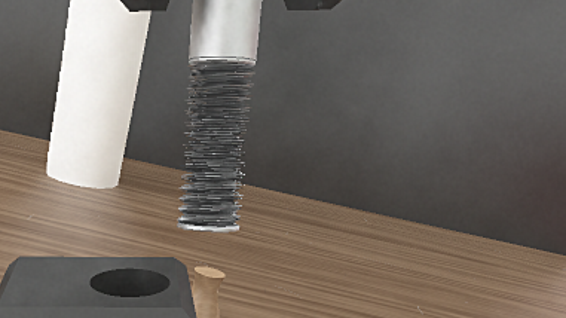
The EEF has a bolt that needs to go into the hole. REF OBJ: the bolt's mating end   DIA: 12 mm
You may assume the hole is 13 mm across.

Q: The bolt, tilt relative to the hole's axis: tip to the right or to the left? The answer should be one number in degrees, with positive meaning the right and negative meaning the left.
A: -2

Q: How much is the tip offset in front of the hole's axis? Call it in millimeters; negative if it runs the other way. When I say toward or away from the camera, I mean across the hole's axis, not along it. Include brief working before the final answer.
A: Tip at [207, 228], hole at [129, 282]
Gap along the axis ≈ 2.3 mm
Pushed straight in, it lands at [207, 240]
Its miss has a component of 43.2 px away from the viewer
Scale that way ≈ 1.87 px/mm
Offset = 43.2 / 1.87 = 23.1 mm
Answer: -23.1

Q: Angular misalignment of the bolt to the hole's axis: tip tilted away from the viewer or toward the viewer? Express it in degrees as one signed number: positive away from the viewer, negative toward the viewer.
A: -10

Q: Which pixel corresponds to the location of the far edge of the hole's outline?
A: [132, 268]

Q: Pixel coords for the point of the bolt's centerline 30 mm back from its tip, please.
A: [222, 55]

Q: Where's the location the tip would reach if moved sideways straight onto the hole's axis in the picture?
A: [129, 268]

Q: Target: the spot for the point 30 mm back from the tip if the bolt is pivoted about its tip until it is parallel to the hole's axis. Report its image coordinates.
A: [218, 54]
